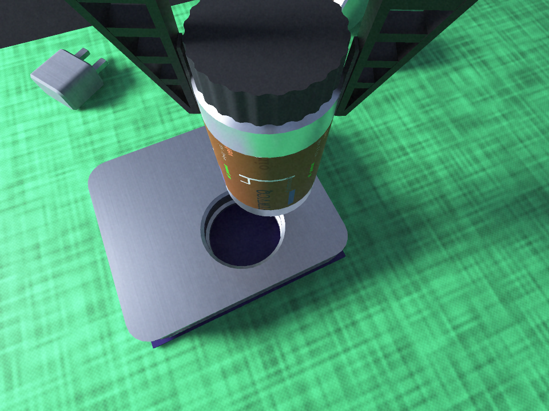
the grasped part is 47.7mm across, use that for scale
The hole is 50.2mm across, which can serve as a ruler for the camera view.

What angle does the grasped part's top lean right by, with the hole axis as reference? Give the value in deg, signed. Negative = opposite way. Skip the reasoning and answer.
-1
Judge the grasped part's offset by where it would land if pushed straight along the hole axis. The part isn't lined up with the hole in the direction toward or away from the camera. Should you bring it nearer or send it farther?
Nearer
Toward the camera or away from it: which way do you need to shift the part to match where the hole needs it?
Toward
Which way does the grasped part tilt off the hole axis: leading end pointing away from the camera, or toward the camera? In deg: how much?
toward, 1°
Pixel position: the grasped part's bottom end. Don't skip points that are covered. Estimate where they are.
(269, 176)
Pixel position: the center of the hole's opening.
(242, 226)
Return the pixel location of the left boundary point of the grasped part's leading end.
(229, 180)
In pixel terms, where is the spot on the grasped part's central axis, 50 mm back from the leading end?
(268, 116)
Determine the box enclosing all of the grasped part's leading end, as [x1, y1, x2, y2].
[229, 141, 309, 214]
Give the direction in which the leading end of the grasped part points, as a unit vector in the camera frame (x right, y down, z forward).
[0.00, 0.36, 0.93]
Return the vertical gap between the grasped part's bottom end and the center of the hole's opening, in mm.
38.0 mm
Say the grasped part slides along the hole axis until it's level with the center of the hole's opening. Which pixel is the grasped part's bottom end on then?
(269, 201)
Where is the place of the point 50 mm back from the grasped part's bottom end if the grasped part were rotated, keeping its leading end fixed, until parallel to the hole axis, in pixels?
(270, 118)
